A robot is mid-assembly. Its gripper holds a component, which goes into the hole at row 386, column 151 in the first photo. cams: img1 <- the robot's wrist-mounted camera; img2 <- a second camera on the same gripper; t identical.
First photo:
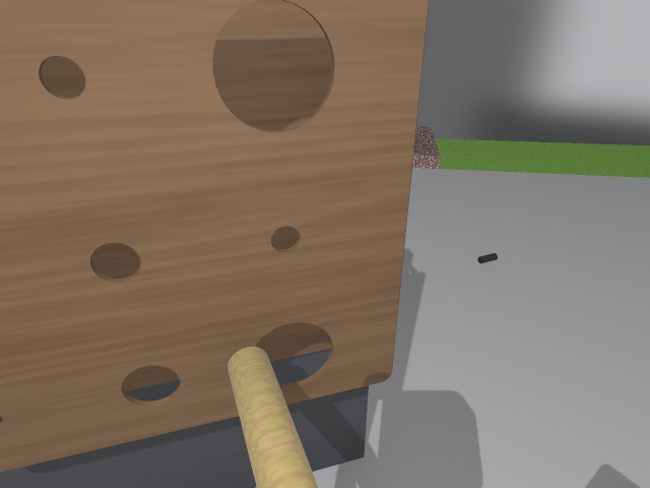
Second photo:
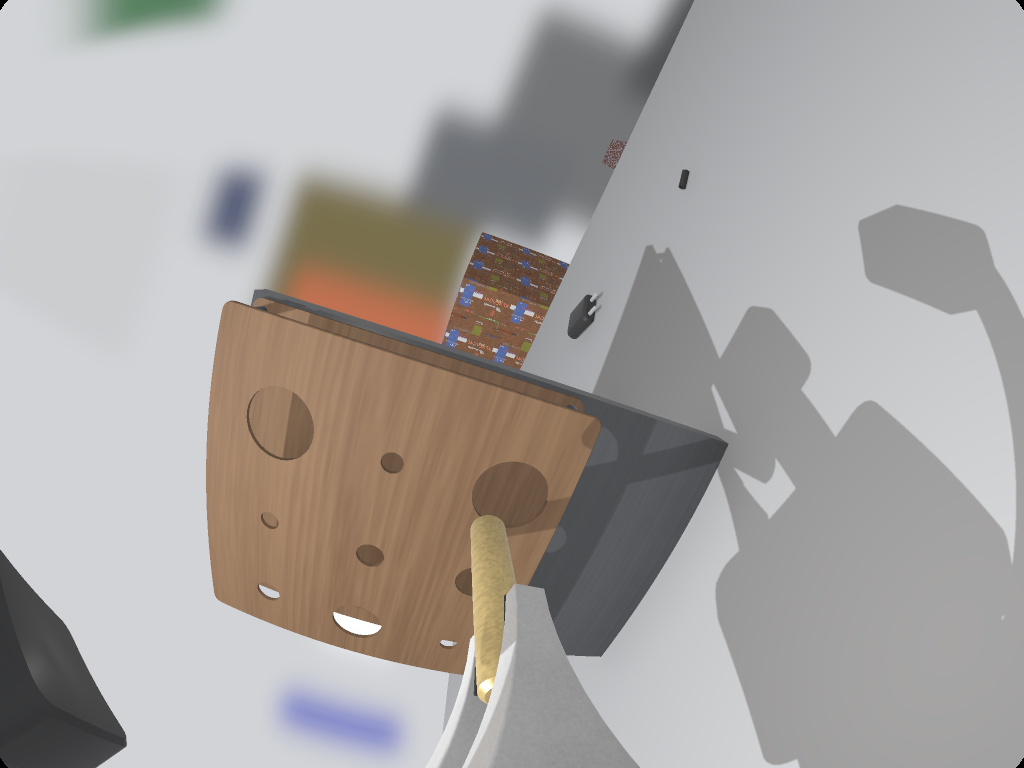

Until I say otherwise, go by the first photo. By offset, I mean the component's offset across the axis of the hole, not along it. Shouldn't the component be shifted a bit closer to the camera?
No
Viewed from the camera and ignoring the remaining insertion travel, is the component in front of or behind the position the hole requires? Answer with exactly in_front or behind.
in_front
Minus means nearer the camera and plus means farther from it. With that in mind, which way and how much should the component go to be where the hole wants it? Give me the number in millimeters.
+8 mm
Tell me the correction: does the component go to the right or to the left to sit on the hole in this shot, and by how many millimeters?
To the left, 29 millimeters
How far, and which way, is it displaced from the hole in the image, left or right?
29 mm right
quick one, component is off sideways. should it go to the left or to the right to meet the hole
to the left
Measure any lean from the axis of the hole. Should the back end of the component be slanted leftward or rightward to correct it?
It should be slanted leftward.
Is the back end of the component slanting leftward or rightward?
It slants rightward.
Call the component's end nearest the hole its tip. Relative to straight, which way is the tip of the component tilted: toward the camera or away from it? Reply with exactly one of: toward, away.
away
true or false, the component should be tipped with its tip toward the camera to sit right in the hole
true
